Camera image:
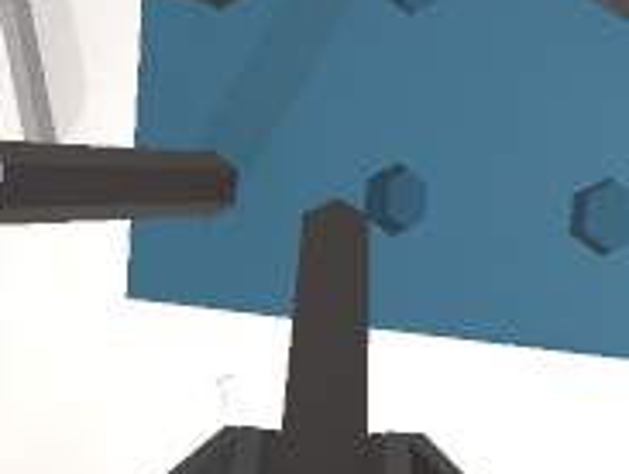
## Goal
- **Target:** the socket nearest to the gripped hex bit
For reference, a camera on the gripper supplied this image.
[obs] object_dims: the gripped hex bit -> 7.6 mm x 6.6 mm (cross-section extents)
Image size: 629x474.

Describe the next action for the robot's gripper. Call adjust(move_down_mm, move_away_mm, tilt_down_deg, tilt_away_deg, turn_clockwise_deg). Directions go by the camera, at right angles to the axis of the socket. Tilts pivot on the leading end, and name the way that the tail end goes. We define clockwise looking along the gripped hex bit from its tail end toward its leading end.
adjust(-2.8, -0.4, -27, 17, -2)
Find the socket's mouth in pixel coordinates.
x=395, y=199
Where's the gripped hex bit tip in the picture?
x=336, y=229
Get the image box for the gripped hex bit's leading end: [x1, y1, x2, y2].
[307, 201, 364, 256]
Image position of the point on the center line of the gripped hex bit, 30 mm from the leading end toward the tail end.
x=326, y=402
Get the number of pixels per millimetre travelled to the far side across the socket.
8.5
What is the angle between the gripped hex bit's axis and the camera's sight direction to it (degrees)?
28 deg
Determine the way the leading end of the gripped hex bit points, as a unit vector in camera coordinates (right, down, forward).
[0.07, -0.54, 0.84]
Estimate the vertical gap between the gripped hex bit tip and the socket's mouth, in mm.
18.7 mm
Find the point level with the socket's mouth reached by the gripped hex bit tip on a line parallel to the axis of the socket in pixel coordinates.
x=392, y=224
